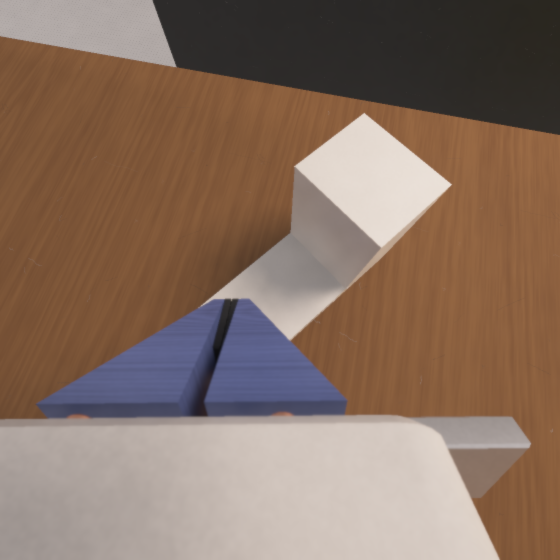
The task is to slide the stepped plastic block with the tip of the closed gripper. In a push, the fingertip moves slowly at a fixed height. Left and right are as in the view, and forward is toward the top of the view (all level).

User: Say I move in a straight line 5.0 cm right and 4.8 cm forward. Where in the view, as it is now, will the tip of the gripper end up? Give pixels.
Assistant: [361, 193]

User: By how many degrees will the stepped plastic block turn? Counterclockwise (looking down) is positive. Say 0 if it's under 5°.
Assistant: 0

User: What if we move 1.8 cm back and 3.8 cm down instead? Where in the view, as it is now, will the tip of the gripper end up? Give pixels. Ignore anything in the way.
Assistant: [246, 363]

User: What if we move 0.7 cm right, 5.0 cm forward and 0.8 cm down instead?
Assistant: [258, 200]

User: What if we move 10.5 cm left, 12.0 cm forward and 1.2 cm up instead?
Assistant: [0, 34]

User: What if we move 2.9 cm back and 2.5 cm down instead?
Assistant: [240, 390]

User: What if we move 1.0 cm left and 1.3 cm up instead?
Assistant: [195, 304]

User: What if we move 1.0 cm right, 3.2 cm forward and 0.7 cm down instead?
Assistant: [264, 237]
